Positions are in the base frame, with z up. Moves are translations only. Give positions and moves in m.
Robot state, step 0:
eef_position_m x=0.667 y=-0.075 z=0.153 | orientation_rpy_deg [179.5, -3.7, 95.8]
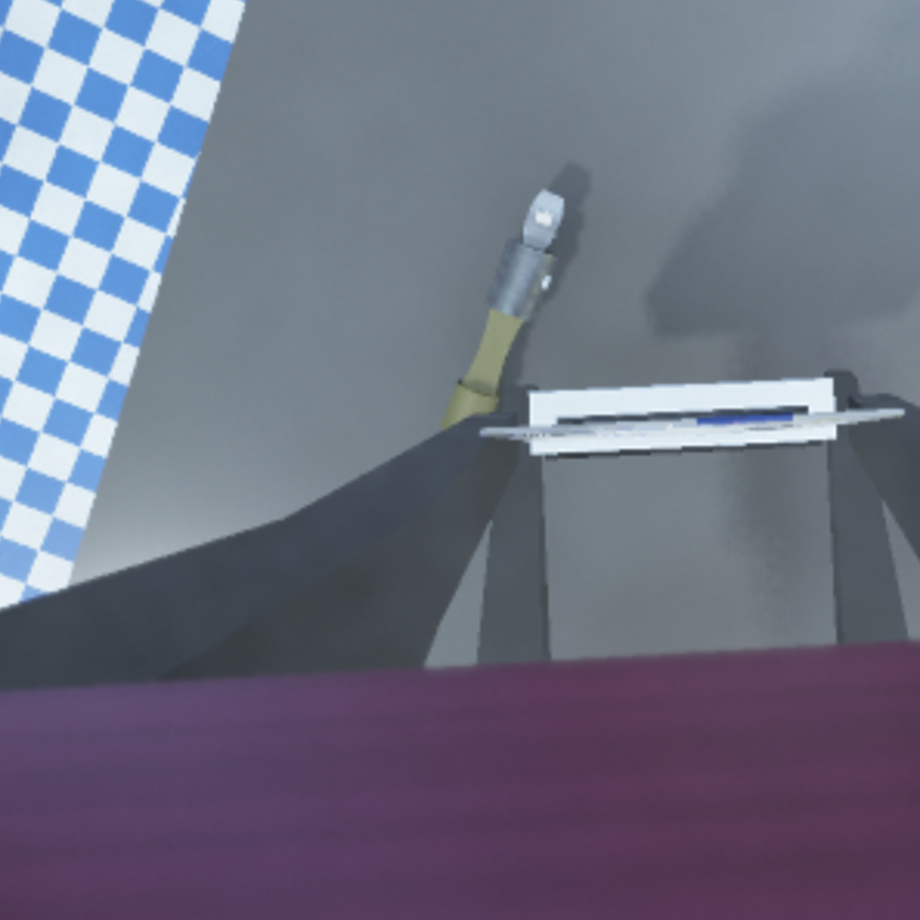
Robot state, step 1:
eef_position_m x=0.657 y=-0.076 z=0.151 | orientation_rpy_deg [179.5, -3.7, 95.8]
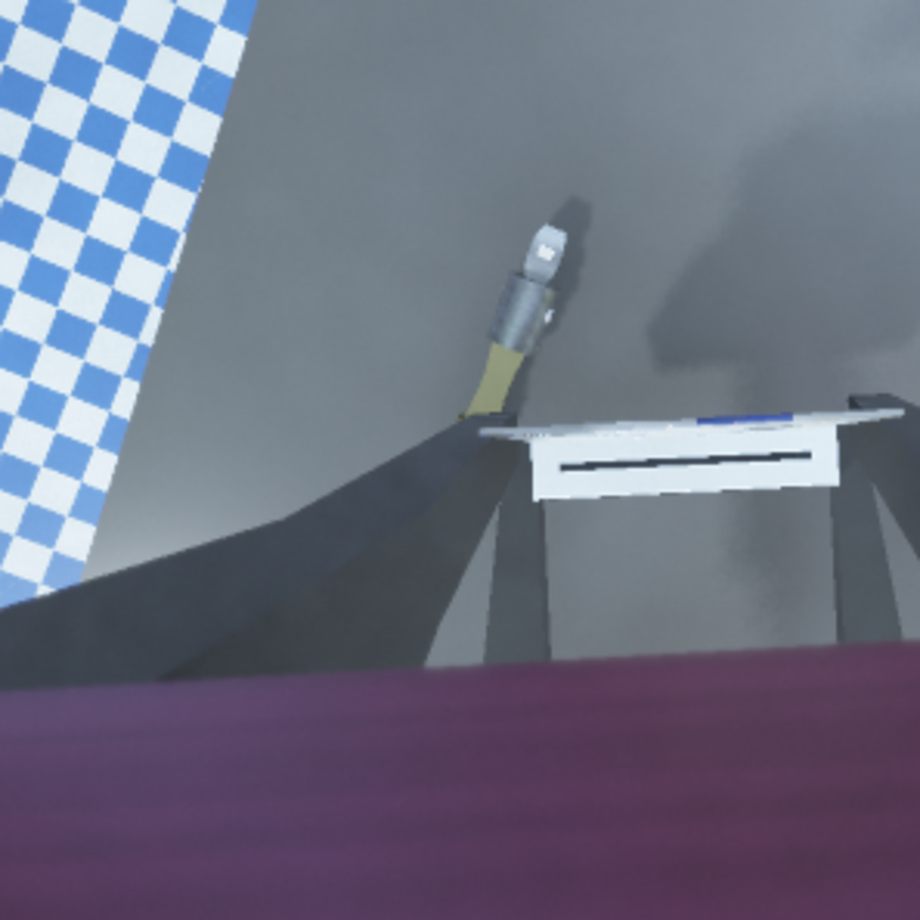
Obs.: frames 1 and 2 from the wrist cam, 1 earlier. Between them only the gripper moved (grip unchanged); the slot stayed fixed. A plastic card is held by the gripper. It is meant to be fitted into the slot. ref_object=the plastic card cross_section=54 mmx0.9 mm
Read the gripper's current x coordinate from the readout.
0.657

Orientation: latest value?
[179.5, -3.7, 95.8]
